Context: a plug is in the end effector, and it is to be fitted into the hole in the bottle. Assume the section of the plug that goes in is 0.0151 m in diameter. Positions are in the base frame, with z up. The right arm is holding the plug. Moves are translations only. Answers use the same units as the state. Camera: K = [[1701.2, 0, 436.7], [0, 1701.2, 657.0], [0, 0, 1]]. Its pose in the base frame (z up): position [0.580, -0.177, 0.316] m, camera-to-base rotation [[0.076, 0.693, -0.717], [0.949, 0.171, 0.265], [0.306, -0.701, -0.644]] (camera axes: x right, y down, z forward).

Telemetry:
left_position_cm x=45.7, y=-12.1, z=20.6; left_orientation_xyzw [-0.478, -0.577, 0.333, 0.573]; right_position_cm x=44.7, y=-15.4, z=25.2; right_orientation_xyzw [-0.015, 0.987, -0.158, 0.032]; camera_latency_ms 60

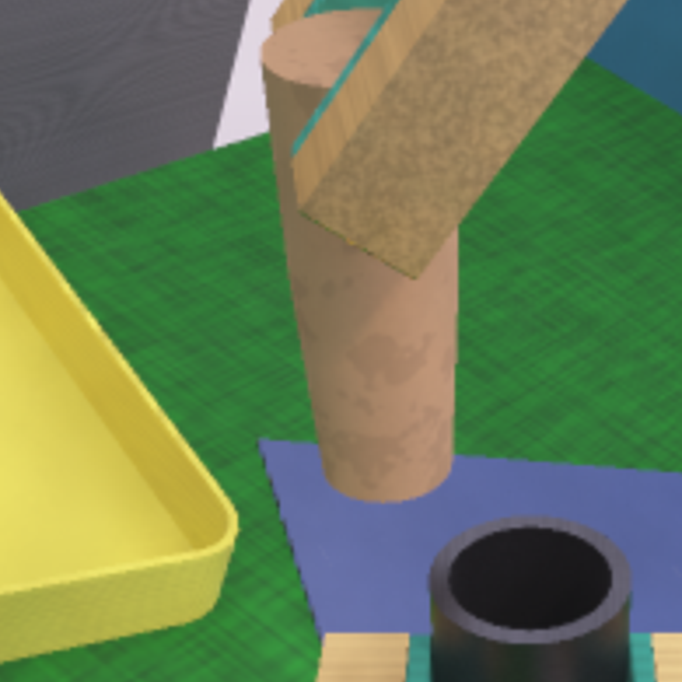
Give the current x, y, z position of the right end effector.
x=44.7, y=-15.4, z=25.2

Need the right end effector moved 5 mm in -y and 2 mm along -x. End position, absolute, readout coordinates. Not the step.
x=44.5, y=-15.9, z=25.2

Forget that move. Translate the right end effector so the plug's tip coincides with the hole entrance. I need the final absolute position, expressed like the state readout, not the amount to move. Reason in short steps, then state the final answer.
Now at x=44.7, y=-15.4, z=25.2
Move by x=0.9, y=1.5, z=-0.3
x: 44.7 + 0.9 = 45.6
y: -15.4 + 1.5 = -13.9
z: 25.2 - 0.3 = 24.9
So: x=45.6, y=-13.9, z=24.9
